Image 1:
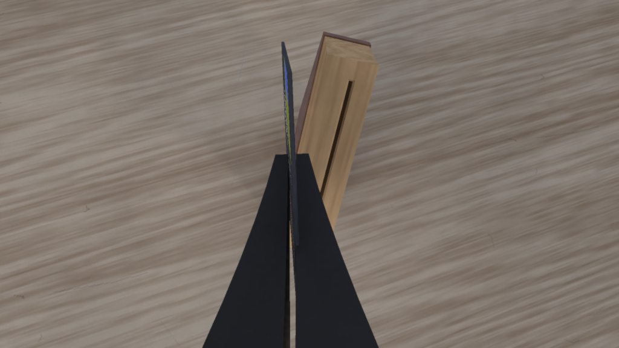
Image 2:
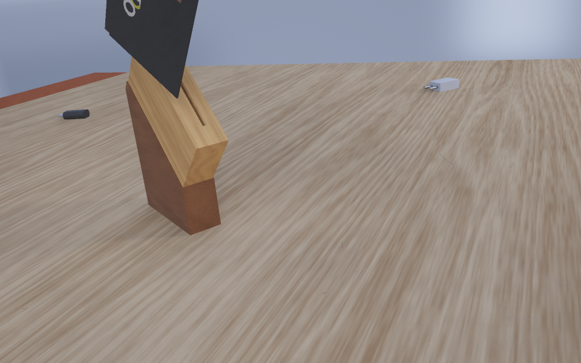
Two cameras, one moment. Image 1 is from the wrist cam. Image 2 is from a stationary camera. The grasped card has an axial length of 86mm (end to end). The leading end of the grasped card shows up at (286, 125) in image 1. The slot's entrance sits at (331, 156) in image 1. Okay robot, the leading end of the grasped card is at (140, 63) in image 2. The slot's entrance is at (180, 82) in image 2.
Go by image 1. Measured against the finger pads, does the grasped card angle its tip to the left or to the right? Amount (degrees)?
Left, 3°

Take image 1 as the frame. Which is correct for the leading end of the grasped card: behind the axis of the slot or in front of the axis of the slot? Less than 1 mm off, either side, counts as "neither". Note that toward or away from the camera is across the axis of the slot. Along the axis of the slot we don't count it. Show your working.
Image 1: tip at (286, 125), slot at (331, 156)
Image 2: tip at (140, 63), slot at (180, 82)
Let g be the gap along the axis, d the offset away from image 1's camera, and s the offset to the right in image 1
s ≈ -15.4 mm
In image 1 it looks -11.3 mm out along the axis: 0.35 g + 0.93 d + 0.1 s = -11.3
In image 2 it looks 3.3 mm out along the axis: 0.68 g - 0.5 d + 0.54 s = 3.3
Solving: g = 7.3 mm, d = -13.3 mm
Answer: In front

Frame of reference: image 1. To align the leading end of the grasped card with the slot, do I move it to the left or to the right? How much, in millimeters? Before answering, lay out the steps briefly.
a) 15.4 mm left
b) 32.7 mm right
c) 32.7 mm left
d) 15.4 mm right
Tip at (286, 125), slot at (331, 156)
Gap along the axis ≈ 7.5 mm
Pushed straight in, it lands at (287, 118)
Its miss has a component of 44.7 px to the left
Scale that way ≈ 2.9 px/mm
Offset = 44.7 / 2.9 = 15.4 mm
Answer: d

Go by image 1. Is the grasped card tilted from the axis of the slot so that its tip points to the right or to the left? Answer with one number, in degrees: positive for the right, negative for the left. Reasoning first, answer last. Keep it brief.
Tip at (286, 125)
50 mm back along its center line: (290, 166)
If it were straight, that would be at (278, 186)
The difference has a component of 12.3 px to the right
At about 4.02 px/mm, that's 12.3 / 4.02 = 3.1 mm
Its rear end leans asin(3.1 / 50) = 4° that way, so its tip points to the left
Answer: -4

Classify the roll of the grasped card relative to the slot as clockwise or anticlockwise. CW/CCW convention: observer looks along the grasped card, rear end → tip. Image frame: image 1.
Anticlockwise

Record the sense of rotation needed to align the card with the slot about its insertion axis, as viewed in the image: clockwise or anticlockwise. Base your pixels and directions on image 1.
clockwise

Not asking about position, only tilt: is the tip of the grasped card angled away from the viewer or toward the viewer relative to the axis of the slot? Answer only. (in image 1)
Away

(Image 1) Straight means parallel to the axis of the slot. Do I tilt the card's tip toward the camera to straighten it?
Yes.
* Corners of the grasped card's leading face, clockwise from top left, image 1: (281, 46), (284, 46), (291, 199), (288, 199)
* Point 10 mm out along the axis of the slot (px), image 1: (332, 166)
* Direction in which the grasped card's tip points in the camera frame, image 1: [-0.06, -0.28, 0.96]
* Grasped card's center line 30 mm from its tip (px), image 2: (147, 10)
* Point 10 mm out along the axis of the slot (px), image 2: (184, 69)
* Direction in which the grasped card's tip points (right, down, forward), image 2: [-0.31, 0.62, 0.73]
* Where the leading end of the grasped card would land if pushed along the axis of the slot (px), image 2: (138, 74)

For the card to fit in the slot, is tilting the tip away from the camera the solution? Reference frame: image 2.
Yes
